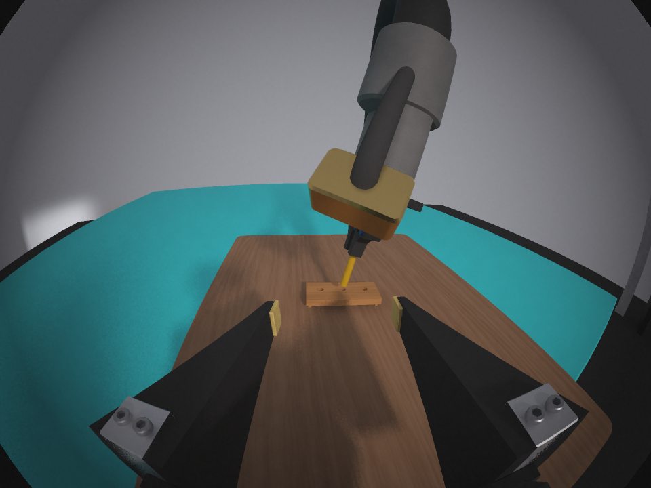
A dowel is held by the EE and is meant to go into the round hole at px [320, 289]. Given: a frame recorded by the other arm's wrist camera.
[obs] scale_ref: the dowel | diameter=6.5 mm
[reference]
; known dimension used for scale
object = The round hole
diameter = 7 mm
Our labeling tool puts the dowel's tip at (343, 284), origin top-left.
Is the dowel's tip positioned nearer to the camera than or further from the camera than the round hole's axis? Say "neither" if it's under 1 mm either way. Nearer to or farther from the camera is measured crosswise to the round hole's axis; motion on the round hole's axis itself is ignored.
nearer
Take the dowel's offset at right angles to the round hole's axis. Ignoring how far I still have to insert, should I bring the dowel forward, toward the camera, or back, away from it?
I should bring it back.
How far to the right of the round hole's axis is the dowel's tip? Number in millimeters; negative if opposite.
22.5
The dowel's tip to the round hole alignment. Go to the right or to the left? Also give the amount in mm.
22.5 mm left
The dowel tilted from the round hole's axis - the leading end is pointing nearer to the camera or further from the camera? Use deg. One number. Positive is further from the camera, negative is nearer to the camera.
2
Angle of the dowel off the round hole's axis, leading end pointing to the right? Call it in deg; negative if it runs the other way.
-12
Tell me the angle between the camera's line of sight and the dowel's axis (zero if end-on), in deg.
59
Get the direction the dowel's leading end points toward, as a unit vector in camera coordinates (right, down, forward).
[-0.24, 0.90, 0.37]
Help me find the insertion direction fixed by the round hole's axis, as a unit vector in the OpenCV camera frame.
[-0.04, 0.94, 0.34]
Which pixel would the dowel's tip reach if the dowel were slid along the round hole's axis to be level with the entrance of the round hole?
(342, 294)
